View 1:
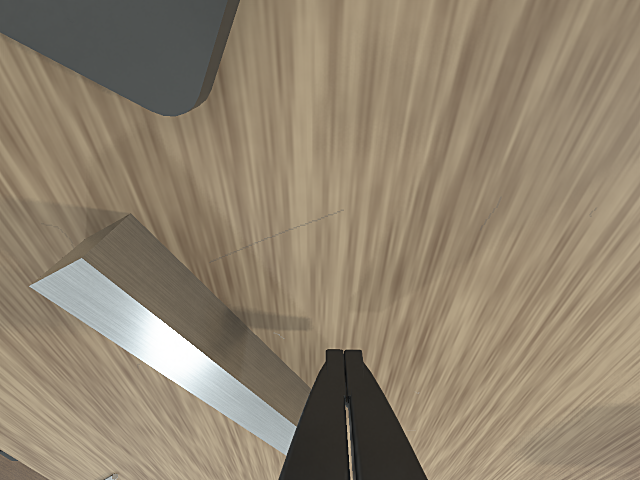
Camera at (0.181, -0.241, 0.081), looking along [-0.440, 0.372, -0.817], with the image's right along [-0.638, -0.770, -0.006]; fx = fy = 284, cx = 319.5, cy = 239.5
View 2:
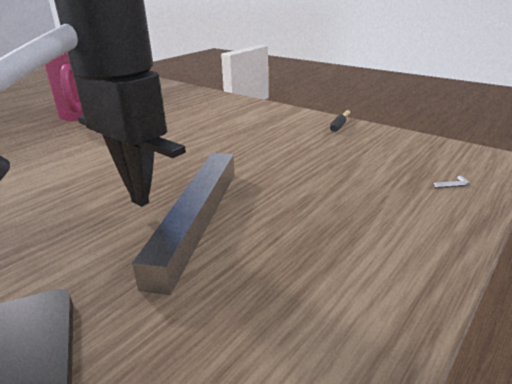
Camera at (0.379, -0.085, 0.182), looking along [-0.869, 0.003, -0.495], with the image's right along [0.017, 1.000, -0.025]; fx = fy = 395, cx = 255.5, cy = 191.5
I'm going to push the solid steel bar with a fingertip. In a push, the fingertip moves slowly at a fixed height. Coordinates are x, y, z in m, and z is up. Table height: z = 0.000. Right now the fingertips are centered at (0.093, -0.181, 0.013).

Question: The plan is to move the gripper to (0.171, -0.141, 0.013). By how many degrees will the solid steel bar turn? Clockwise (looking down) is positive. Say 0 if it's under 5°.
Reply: -15

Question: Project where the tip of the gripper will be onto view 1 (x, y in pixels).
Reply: (111, 295)

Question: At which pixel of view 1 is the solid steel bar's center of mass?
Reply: (246, 379)

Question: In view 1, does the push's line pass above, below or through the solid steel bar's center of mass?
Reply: Above it

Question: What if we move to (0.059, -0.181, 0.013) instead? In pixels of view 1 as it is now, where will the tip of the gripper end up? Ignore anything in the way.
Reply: (387, 388)
